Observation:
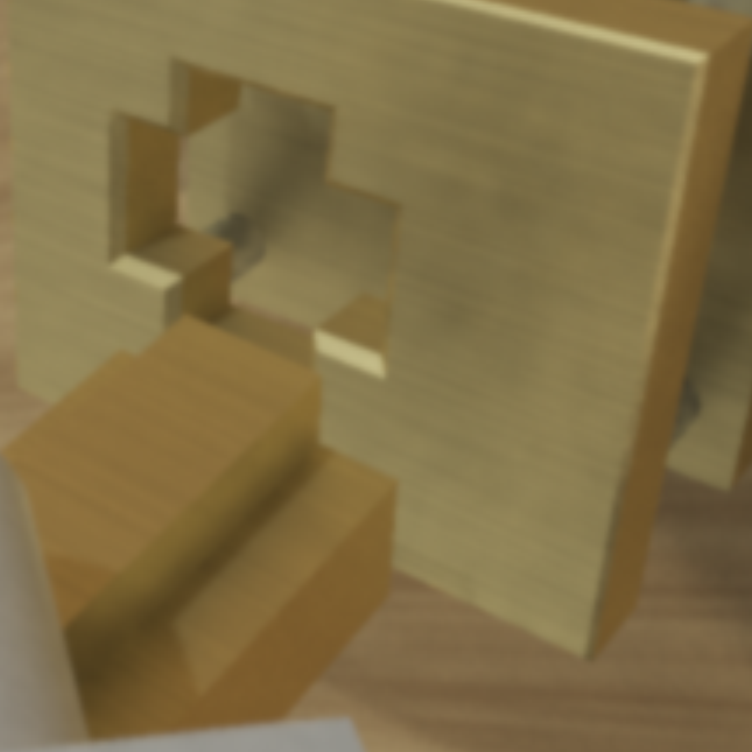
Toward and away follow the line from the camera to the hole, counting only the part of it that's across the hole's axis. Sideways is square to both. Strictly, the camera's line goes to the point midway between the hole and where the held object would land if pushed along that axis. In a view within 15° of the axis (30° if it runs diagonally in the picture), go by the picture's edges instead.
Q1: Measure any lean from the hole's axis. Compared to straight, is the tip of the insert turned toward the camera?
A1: Yes
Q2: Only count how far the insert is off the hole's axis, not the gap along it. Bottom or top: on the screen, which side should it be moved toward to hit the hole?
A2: top
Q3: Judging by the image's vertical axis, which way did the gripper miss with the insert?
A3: Down
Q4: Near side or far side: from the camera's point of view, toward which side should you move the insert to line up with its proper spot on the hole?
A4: Far side
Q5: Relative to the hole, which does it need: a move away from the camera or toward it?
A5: away
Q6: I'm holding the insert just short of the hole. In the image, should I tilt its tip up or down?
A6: Down
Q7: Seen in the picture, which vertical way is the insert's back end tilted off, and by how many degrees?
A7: Down, 5°
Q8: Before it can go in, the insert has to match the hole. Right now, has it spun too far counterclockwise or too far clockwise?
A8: clockwise
